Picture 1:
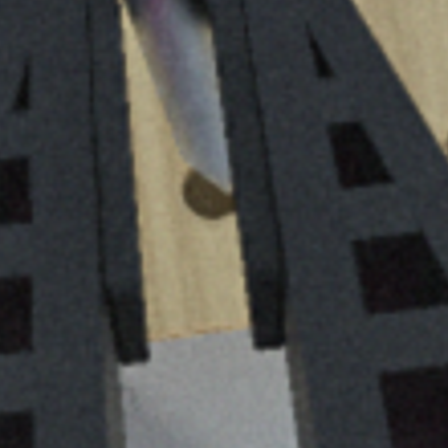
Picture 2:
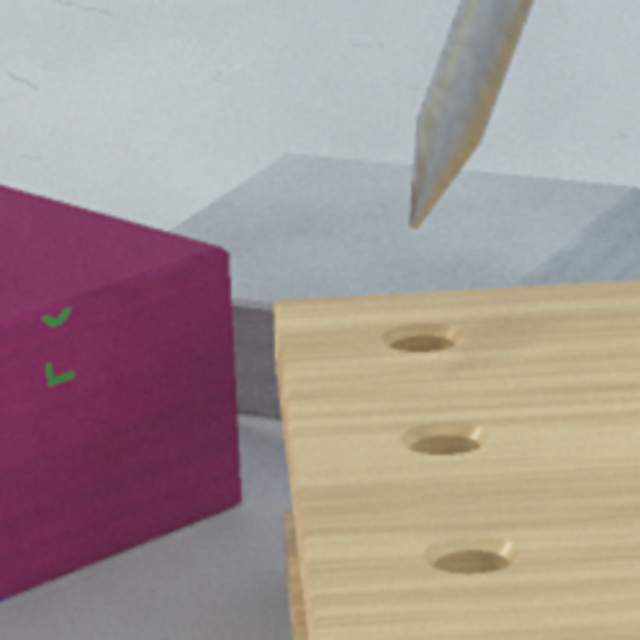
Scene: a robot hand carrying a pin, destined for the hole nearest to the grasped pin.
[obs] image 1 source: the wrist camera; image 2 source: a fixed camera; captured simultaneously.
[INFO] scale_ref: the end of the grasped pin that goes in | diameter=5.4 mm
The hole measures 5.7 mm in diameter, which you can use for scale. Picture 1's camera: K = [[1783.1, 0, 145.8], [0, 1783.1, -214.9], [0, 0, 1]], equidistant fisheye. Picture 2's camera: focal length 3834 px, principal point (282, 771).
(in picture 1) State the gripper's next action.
Tilt the pin's top 9 degrees to the right and 21 degrees toward the bottom of the picture, pivoting on its tip. Shift the pin 1.2 mm to the left and 2.0 mm toward the top of the picture. Then slide it straight in.
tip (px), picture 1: (229, 188)
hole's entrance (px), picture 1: (213, 187)
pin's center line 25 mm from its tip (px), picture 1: (172, 20)
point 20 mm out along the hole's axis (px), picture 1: (214, 160)
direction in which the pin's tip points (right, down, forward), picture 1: [0.19, 0.64, 0.74]
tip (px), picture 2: (413, 227)
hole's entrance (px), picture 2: (445, 438)
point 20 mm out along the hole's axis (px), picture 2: (438, 197)
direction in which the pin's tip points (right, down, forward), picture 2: [-0.34, 0.89, 0.29]
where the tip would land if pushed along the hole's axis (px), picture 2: (419, 443)
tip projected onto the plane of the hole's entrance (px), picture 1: (226, 209)
